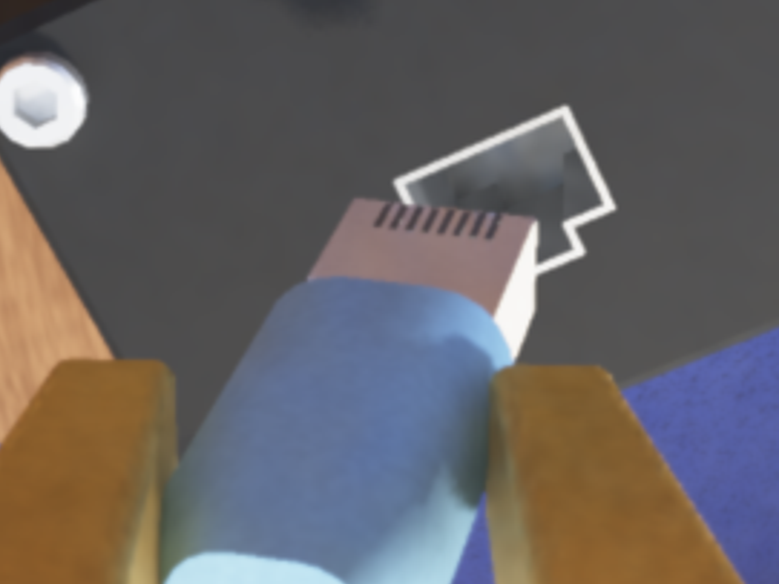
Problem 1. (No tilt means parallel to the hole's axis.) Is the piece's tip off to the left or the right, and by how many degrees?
The right, 9°
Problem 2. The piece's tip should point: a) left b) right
a
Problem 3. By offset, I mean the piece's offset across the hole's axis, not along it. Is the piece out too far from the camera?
No
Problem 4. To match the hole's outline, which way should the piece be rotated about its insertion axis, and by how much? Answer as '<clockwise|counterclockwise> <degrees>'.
counterclockwise 27
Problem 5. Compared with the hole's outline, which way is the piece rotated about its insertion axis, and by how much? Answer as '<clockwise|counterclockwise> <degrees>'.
clockwise 27
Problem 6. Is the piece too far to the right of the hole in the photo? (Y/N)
N
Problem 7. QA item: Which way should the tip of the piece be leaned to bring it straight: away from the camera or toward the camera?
The tip should be leaned 6° away from the camera.
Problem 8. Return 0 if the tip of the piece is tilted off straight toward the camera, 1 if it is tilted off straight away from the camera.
0
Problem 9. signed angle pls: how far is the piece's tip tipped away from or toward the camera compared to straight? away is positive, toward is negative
-6°
